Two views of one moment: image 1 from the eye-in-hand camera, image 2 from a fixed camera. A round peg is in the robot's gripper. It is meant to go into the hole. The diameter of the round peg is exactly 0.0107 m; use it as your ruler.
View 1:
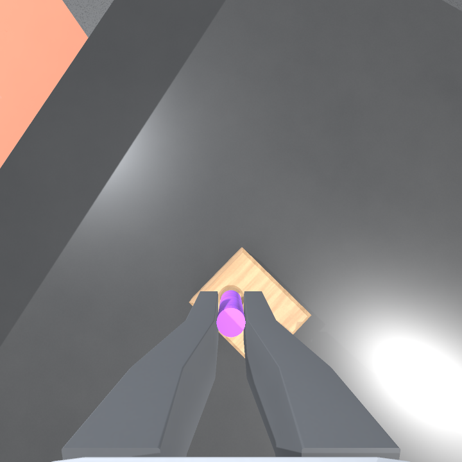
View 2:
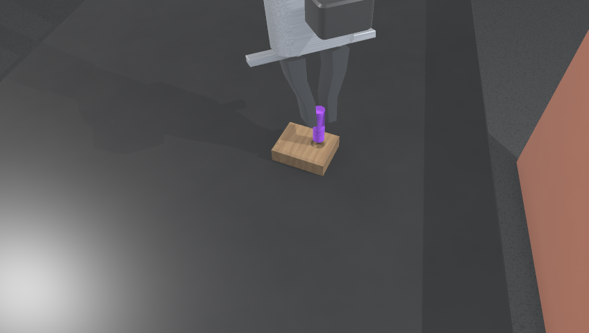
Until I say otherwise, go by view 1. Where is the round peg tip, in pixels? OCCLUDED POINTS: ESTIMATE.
(230, 300)
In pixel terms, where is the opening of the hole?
(230, 298)
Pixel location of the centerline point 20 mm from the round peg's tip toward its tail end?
(230, 311)
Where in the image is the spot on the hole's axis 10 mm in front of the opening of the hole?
(230, 302)
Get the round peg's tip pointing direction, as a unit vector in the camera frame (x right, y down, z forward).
[0.00, 0.05, 1.00]
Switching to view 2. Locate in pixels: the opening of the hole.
(318, 142)
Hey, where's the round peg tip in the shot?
(318, 138)
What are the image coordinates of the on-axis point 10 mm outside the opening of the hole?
(318, 135)
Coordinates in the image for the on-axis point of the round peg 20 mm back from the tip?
(318, 122)
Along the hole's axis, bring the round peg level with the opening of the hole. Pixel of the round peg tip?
(318, 143)
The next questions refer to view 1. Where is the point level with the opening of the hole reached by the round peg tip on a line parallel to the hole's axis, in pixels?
(230, 298)
